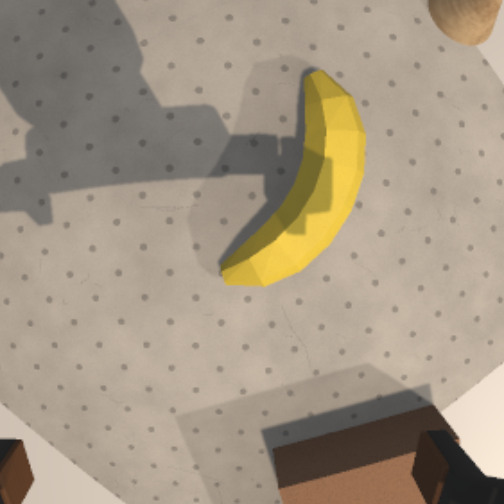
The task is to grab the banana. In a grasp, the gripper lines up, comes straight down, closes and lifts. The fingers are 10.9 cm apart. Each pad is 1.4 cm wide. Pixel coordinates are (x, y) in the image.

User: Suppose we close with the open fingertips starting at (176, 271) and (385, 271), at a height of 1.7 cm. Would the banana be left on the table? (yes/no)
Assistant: yes
